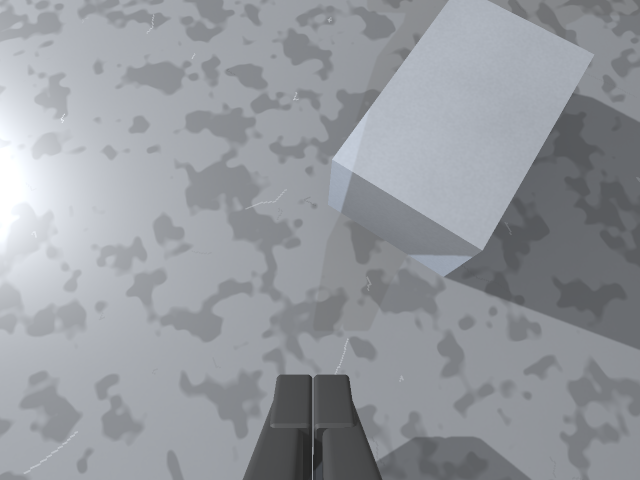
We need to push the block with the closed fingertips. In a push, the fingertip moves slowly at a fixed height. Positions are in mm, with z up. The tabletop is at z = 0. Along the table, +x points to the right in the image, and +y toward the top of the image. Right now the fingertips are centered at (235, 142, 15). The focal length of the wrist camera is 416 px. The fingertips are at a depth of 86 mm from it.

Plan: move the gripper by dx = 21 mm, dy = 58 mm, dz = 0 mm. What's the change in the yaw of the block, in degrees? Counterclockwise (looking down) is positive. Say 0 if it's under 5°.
-12
